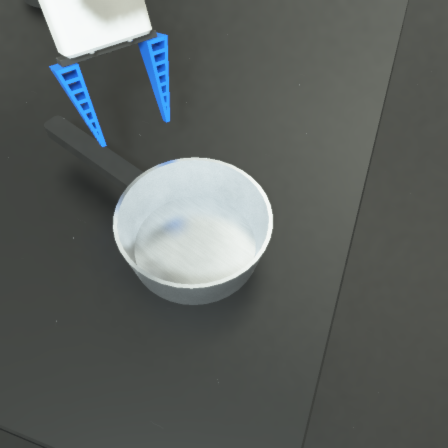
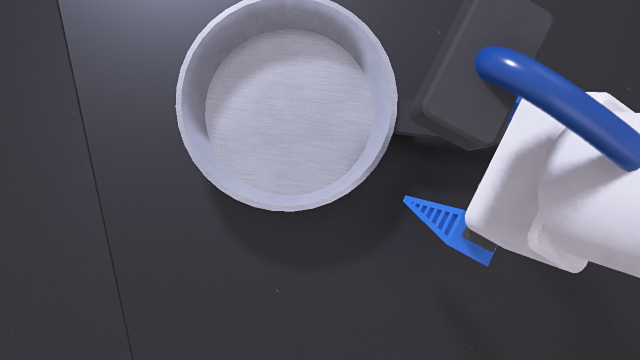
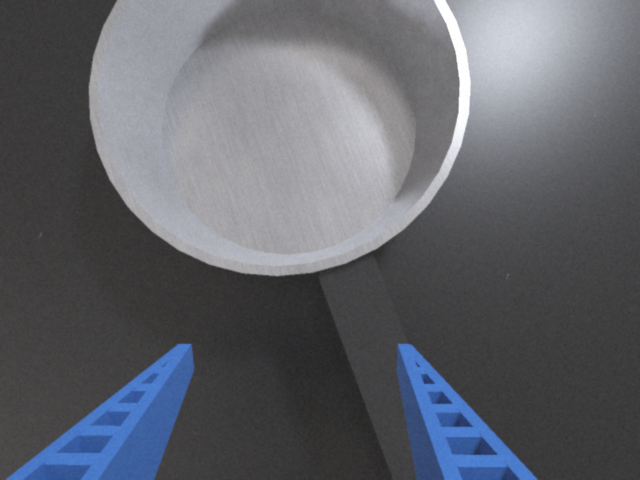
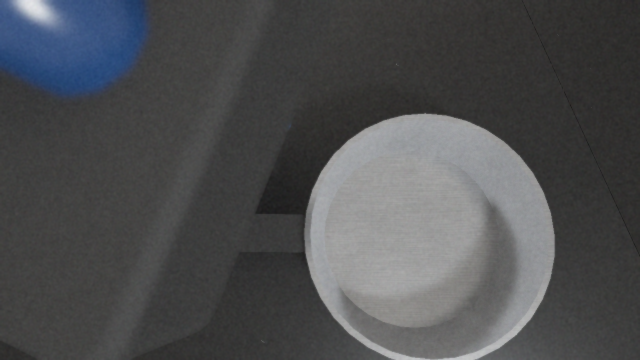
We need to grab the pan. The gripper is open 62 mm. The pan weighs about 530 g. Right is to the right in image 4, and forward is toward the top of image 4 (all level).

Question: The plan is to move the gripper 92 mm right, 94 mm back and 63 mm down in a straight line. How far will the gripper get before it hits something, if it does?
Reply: All the way
